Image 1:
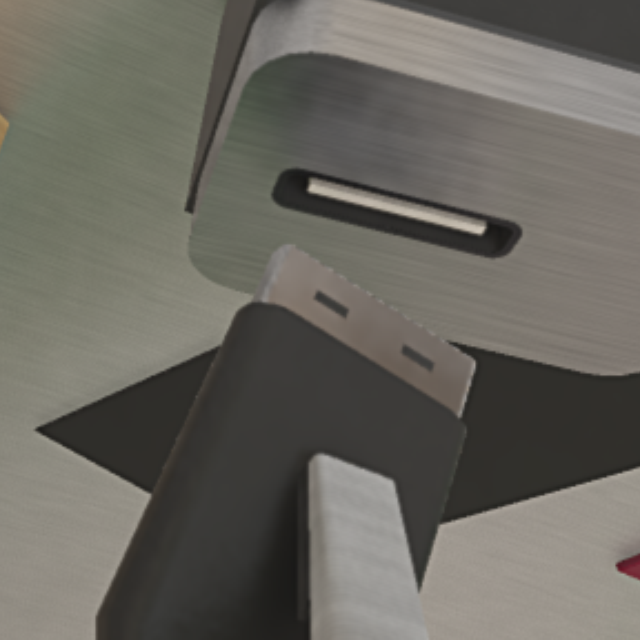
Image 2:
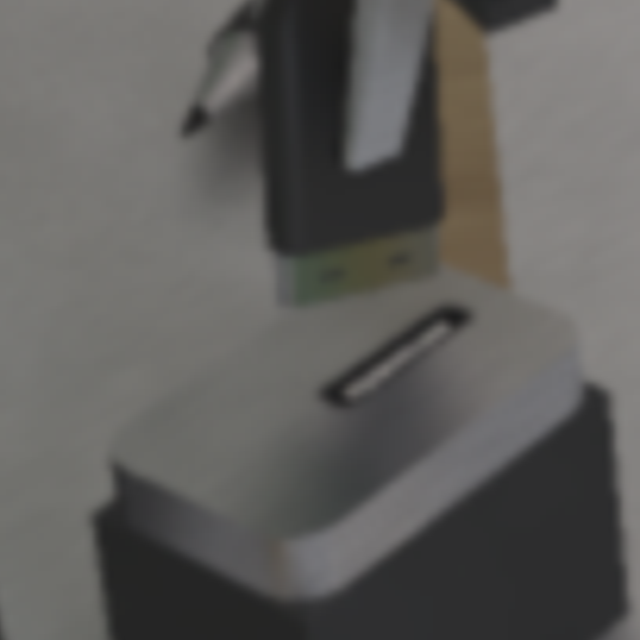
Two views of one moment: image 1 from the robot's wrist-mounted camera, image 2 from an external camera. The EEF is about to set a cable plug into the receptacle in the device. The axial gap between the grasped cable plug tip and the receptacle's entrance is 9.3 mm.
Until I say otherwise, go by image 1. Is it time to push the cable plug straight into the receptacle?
No. Swing the cable plug's back end 17 degrees to the right and 5 degrees toward the viewer, pivoting on its tip. Roll it 14 degrees anticlockwise, as seen from its back end. Shift the cable plug 2.4 mm to the right and 6.7 mm toward the viewer. Then guide it straight in.

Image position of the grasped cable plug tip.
(375,307)

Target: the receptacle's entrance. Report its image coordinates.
(397,214)

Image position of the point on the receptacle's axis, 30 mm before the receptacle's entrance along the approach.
(394,437)

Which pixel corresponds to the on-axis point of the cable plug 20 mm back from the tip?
(319,458)

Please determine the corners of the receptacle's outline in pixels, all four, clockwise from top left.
(290,172), (516,229), (498,254), (278,199)

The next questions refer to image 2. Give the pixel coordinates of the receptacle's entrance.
(397,354)

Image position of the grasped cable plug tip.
(359,290)

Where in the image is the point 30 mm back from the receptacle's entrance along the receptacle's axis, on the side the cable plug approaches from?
(379,189)

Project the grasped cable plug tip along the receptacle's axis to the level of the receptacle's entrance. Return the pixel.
(365,340)

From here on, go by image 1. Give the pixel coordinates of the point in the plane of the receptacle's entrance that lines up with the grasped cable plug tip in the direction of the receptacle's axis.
(377,247)
